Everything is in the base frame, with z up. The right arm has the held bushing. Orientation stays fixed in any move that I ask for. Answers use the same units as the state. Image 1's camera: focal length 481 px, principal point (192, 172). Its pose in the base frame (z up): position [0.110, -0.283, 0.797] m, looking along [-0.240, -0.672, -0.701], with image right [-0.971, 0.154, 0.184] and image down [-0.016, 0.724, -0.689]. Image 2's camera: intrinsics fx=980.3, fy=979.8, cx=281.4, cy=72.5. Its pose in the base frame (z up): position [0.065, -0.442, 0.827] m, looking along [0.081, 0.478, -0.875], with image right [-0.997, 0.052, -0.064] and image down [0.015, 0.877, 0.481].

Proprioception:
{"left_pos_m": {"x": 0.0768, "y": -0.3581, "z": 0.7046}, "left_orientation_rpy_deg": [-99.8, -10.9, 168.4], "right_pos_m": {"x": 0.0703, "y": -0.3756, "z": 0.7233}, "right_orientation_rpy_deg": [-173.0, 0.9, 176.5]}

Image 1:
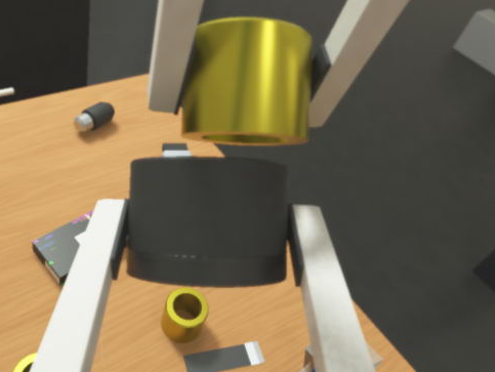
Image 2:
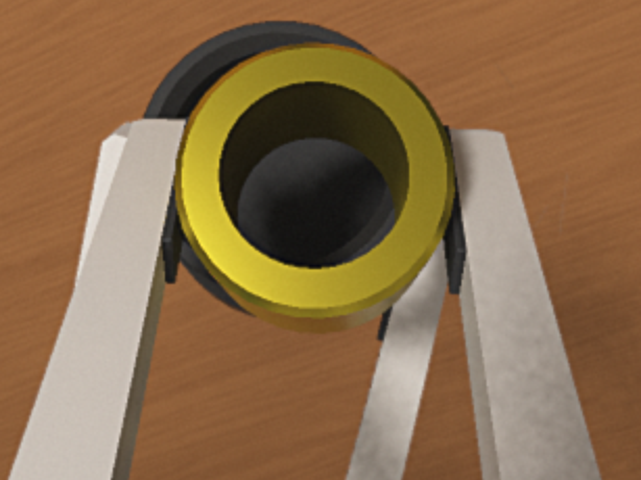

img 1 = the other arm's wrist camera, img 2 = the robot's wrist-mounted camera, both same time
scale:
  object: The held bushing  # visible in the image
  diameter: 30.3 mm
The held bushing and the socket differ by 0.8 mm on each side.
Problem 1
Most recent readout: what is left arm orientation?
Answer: [-99.8, -10.9, 168.4]
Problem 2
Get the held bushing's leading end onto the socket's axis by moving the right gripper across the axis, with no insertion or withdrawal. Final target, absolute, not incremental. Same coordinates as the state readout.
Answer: {"x": 0.0758, "y": -0.3824, "z": 0.7156}
